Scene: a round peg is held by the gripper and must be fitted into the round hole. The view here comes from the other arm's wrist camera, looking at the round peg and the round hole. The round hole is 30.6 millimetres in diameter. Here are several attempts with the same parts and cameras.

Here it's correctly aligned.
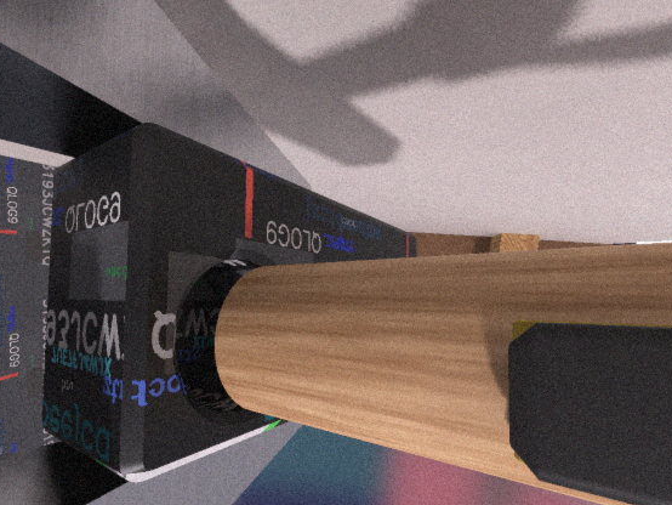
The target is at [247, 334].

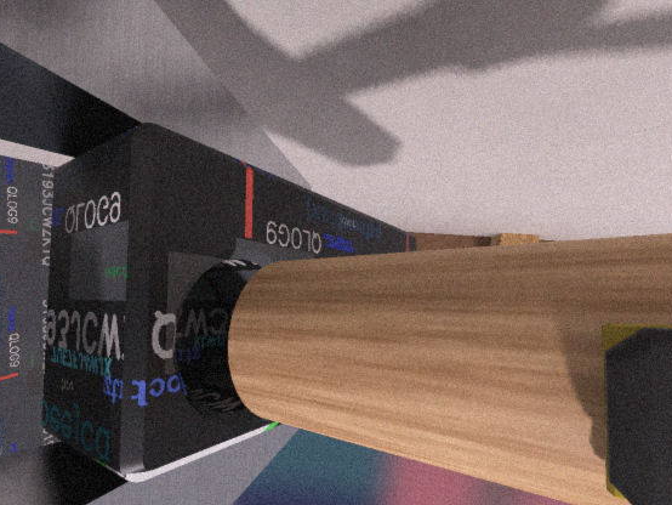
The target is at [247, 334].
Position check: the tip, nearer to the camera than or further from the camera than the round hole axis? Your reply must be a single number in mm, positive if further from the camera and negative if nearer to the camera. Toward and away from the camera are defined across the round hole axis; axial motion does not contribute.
-2.7

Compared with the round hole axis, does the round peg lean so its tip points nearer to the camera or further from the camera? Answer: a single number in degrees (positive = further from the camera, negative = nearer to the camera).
0.3

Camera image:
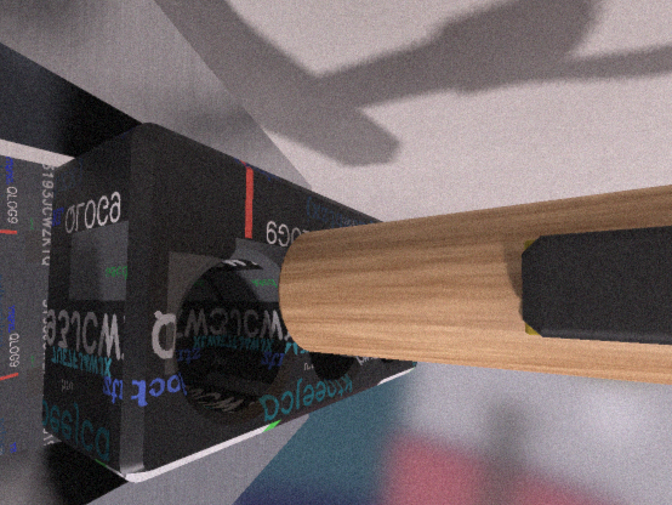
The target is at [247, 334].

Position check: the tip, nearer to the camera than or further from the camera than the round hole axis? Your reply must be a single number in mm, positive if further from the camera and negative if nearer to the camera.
15.7

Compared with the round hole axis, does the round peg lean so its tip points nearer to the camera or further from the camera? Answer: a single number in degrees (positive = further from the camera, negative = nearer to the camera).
-1.9

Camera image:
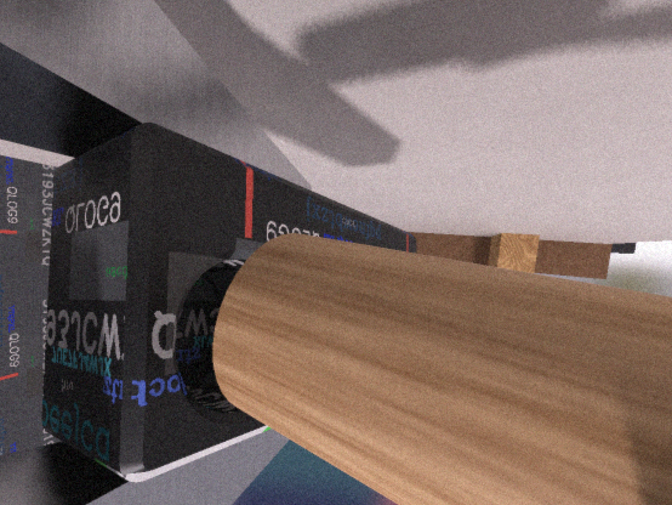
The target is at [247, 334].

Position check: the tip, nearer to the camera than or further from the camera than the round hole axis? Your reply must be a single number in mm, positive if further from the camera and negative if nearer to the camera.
-10.4

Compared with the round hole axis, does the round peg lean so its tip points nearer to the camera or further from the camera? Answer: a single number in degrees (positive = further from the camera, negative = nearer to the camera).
-2.4

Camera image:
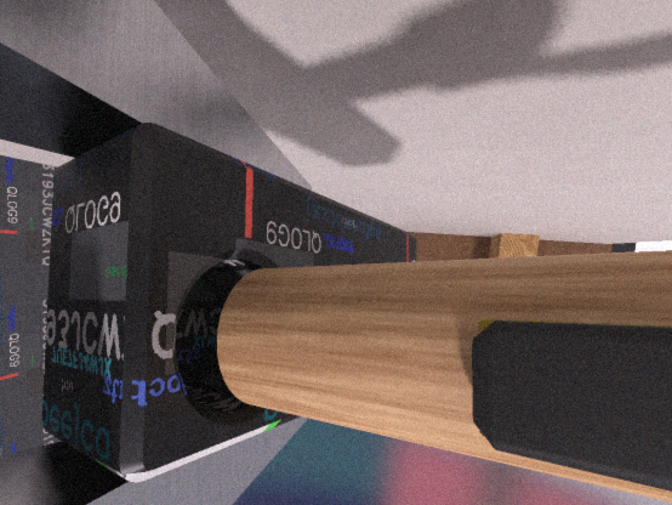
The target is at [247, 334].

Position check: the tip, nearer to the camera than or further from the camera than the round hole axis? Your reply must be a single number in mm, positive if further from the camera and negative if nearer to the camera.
2.7

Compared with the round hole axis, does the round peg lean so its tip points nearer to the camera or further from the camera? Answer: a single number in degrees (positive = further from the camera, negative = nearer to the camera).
-2.6

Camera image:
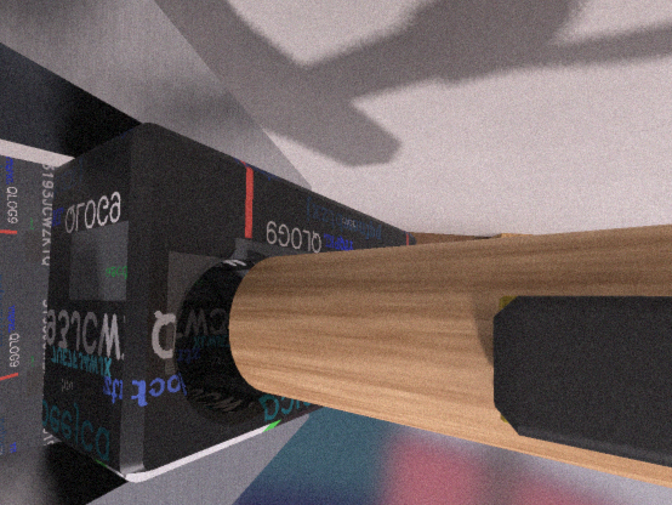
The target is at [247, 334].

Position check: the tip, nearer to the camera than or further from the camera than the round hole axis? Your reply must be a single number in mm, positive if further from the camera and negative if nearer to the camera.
4.0

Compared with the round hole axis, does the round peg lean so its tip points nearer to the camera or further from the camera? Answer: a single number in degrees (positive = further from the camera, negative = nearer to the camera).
1.7

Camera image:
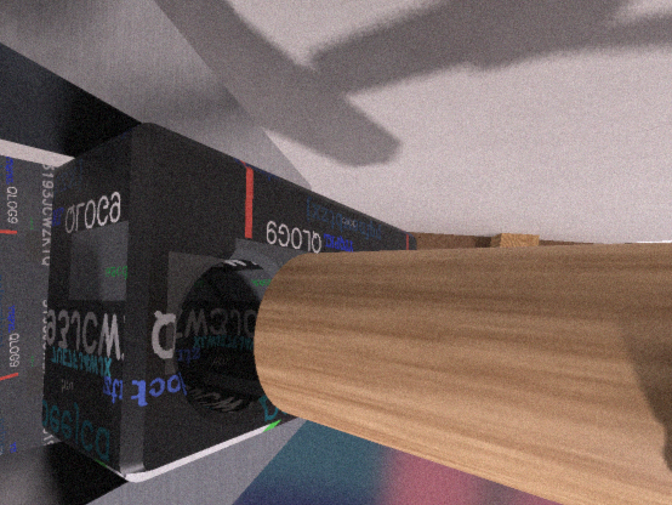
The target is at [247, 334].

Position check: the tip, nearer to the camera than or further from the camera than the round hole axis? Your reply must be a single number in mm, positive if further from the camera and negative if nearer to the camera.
-1.4

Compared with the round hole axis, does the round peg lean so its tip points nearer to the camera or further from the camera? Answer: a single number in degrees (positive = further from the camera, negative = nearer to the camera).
1.6

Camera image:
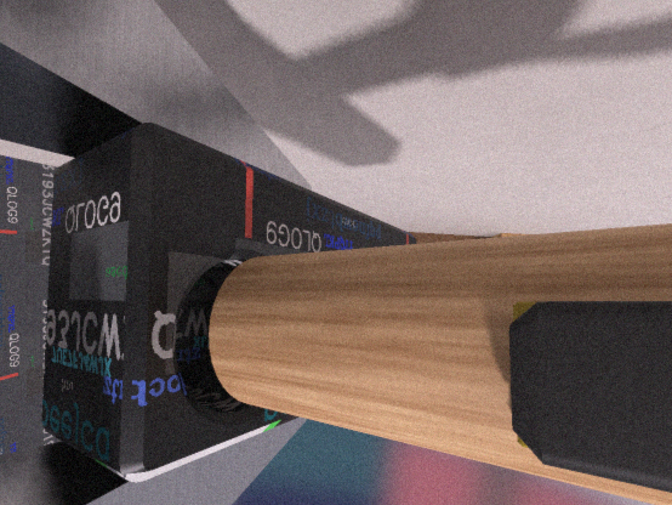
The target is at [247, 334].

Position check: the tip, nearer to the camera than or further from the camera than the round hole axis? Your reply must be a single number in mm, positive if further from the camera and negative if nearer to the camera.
-1.8

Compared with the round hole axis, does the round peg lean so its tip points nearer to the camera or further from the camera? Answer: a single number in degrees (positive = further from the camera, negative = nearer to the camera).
-0.6
